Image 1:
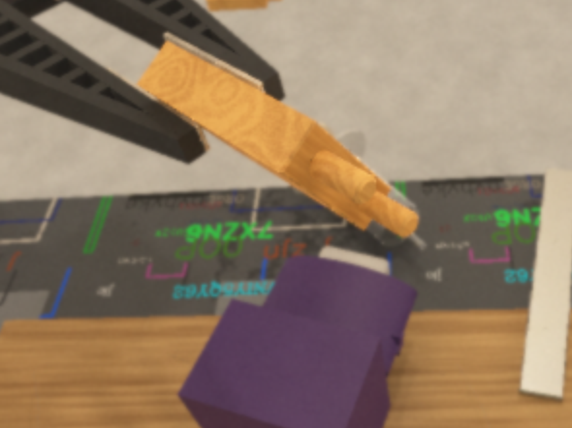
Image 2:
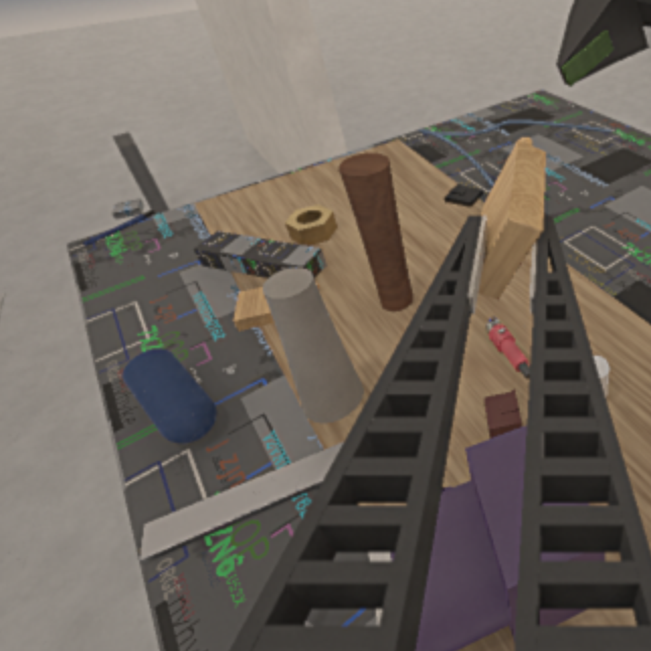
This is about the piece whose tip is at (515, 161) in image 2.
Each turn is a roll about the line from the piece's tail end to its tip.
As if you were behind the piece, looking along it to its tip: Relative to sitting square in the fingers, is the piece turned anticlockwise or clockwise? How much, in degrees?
clockwise, 27 degrees
